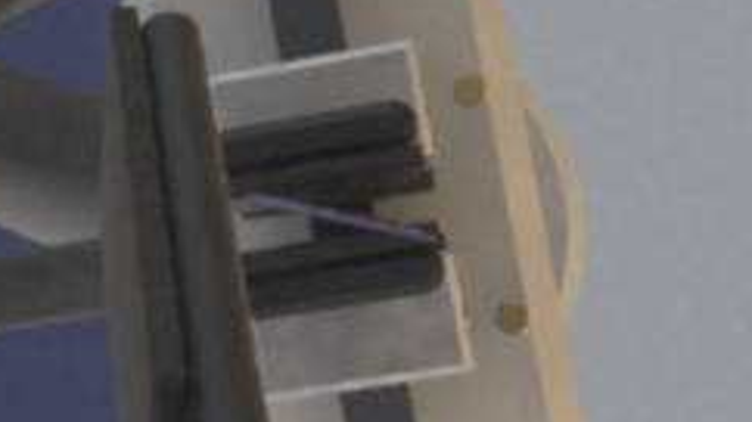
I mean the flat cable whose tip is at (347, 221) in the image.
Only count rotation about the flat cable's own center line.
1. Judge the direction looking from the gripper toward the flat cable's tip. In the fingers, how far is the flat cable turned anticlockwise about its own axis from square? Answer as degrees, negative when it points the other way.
23
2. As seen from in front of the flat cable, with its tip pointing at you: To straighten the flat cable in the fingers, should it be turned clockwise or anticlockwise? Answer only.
anticlockwise
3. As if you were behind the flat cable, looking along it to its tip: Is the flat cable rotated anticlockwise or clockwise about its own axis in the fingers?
anticlockwise
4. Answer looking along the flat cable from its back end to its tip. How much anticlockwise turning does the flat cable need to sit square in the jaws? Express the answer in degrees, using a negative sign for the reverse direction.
-23
